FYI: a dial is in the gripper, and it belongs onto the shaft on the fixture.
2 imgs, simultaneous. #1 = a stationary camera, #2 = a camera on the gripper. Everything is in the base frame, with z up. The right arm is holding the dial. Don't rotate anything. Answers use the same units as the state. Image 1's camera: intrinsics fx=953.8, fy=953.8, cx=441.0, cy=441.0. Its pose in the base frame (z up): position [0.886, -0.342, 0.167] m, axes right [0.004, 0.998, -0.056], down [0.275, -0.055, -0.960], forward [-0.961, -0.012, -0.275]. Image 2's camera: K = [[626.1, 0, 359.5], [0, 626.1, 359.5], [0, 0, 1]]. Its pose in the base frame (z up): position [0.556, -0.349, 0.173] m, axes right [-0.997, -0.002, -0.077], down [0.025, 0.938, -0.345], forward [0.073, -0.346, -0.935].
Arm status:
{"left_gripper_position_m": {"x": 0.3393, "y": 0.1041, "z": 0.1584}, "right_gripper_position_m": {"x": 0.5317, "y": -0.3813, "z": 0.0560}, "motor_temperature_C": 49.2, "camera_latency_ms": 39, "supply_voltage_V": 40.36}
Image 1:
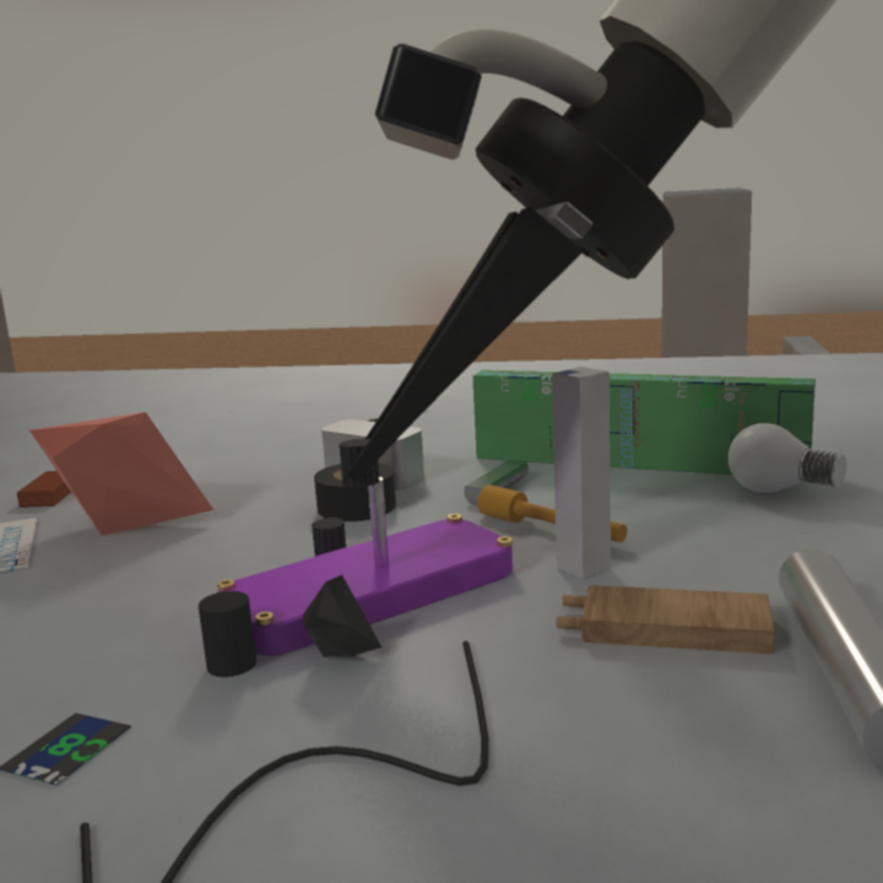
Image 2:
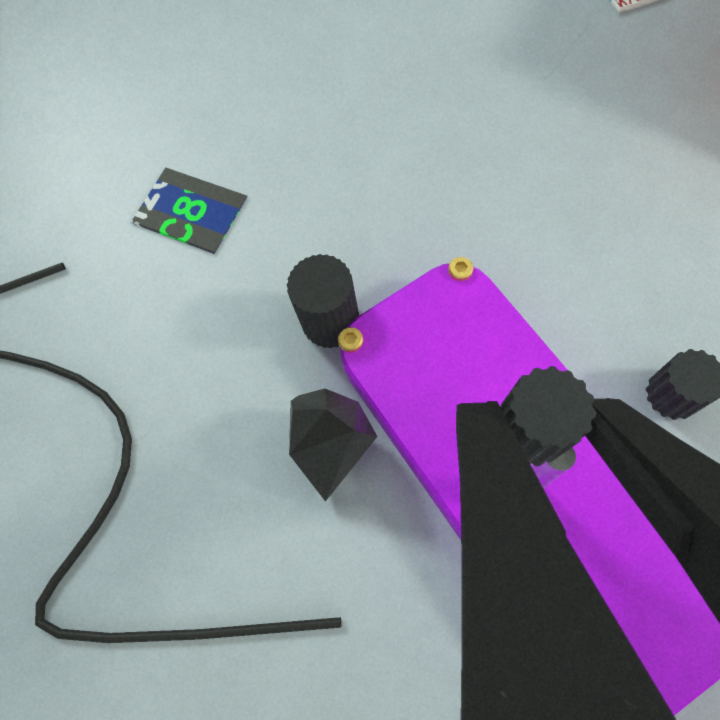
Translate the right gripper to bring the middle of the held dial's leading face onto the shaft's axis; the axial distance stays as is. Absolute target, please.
{"x": 0.5262, "y": -0.3762, "z": 0.0560}
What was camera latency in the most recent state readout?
39 ms
